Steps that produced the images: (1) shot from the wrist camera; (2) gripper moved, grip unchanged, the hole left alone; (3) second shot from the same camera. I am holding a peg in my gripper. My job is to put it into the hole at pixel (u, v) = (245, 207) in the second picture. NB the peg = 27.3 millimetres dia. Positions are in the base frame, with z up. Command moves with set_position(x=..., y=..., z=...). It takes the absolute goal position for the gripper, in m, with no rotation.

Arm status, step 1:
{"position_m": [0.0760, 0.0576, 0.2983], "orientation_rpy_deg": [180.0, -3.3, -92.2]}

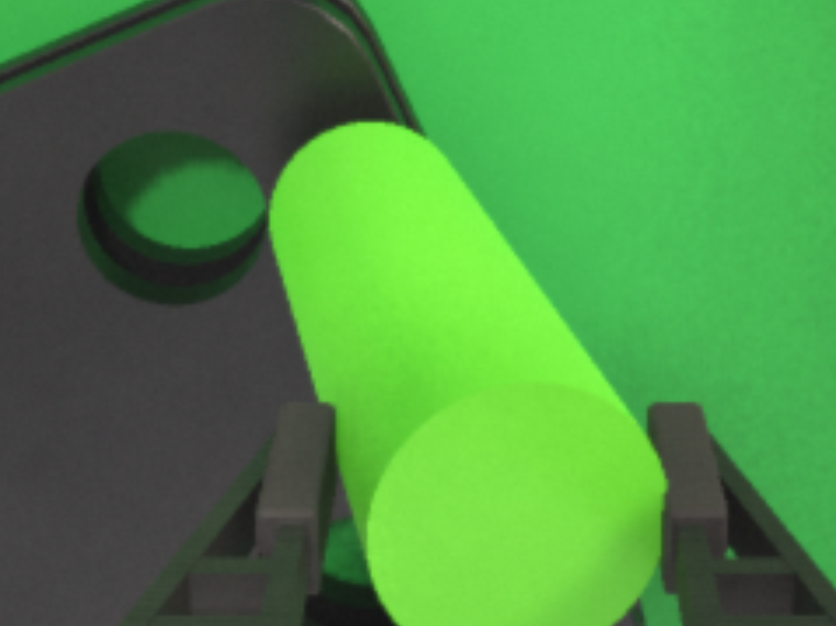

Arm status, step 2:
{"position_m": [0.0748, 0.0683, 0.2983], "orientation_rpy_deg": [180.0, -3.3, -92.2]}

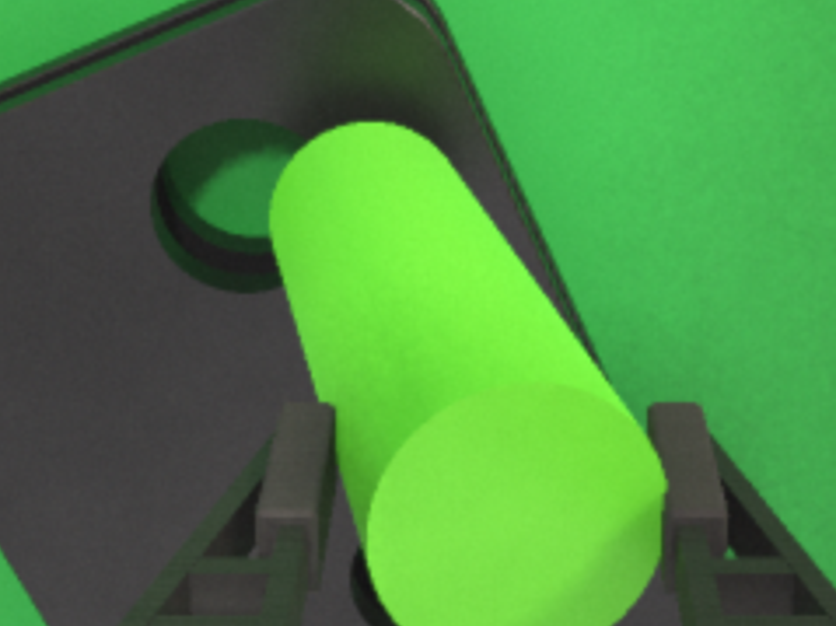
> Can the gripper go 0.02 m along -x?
set_position(x=0.0548, y=0.0683, z=0.2983)
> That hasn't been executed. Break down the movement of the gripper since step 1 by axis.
[-0.0012, 0.0107, 0.0000]
